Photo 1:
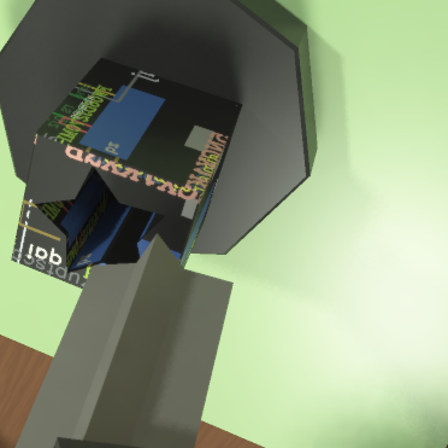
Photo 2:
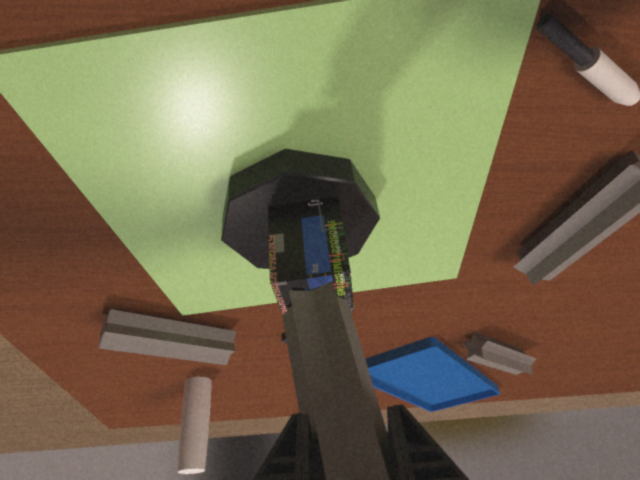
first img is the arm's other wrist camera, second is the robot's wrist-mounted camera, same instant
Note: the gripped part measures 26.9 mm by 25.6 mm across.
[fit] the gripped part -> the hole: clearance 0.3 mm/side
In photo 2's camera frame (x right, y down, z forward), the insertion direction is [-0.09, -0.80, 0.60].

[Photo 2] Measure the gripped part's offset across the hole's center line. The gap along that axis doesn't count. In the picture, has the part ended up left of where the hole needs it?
Yes
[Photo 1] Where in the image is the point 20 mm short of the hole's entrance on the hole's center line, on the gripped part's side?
(66, 284)
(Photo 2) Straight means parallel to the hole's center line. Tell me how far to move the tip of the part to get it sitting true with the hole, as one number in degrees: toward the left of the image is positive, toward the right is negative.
-6.8°
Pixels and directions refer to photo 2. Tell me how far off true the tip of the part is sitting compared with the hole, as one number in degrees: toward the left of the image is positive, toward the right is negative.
6.8°
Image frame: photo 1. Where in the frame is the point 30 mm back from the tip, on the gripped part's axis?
(123, 412)
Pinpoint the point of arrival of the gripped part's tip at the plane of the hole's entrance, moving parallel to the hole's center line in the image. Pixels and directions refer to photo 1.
(176, 259)
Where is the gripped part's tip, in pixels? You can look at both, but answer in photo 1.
(163, 288)
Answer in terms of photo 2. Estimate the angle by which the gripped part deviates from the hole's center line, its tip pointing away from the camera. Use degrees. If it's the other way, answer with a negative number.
4.1
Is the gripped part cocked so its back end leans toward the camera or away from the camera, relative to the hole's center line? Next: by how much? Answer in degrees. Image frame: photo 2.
Toward, 4.1°
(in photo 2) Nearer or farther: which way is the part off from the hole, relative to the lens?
Nearer
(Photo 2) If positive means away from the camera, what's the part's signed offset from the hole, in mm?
-17 mm
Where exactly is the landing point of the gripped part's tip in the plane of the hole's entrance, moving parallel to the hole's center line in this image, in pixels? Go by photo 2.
(311, 278)
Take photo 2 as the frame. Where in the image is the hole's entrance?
(315, 298)
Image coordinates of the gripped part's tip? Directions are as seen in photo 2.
(313, 300)
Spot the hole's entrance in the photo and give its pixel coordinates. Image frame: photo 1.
(99, 229)
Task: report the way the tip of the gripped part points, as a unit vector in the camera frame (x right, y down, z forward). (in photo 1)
[0.34, -0.54, 0.77]
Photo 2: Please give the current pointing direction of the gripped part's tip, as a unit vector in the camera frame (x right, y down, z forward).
[-0.21, -0.73, 0.65]
